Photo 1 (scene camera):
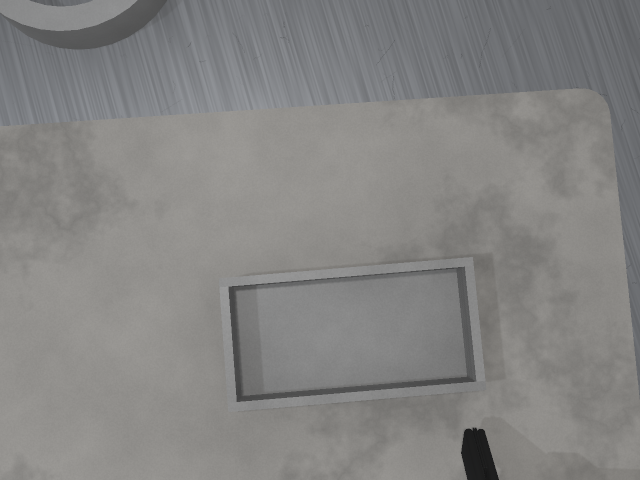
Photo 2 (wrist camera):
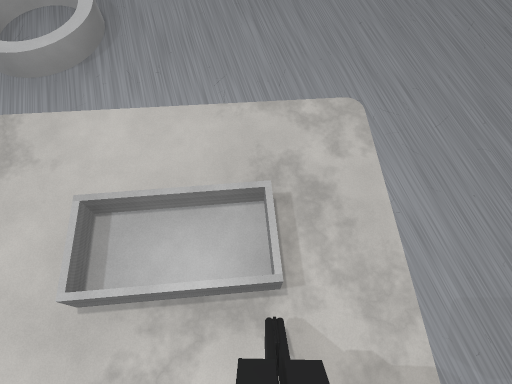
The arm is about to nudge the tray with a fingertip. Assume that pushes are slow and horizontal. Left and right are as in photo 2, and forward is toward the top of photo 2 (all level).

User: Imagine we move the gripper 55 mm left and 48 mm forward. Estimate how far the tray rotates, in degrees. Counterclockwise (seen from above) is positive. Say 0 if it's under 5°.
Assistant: 11

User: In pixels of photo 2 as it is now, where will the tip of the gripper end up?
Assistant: [174, 238]

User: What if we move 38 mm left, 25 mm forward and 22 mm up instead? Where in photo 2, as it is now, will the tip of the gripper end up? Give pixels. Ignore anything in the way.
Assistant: [194, 270]

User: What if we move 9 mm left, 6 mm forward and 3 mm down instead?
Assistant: [256, 318]

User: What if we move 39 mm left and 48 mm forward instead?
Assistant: [202, 238]
